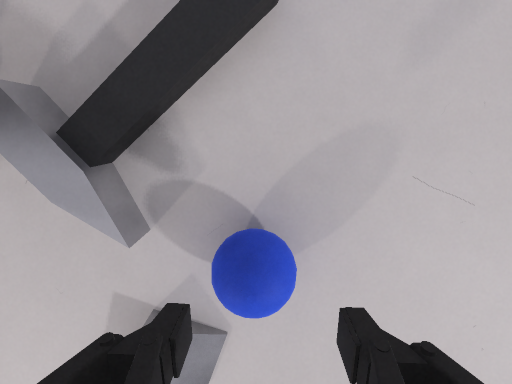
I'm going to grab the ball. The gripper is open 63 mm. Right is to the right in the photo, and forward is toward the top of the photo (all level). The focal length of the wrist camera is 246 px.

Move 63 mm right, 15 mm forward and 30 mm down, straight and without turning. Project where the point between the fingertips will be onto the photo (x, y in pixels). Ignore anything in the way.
(385, 258)

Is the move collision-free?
Yes.
